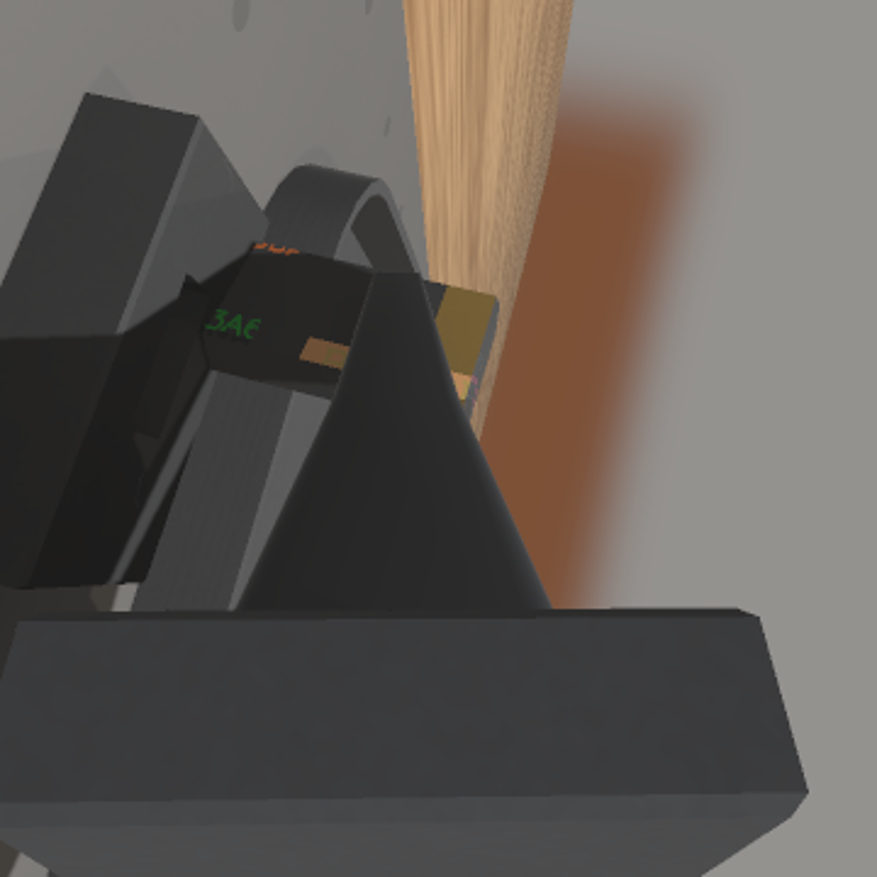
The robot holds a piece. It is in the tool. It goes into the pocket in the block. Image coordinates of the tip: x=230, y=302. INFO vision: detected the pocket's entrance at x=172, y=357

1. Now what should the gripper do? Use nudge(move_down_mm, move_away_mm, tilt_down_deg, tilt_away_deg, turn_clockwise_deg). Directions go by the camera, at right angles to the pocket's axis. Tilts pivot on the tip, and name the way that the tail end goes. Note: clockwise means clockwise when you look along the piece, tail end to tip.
nudge(7.2, -10.9, 0, 1, -25)
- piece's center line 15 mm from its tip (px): x=354, y=332
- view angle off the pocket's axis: 67°
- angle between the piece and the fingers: 73°
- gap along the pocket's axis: 0.2 mm
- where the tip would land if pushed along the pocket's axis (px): x=229, y=302
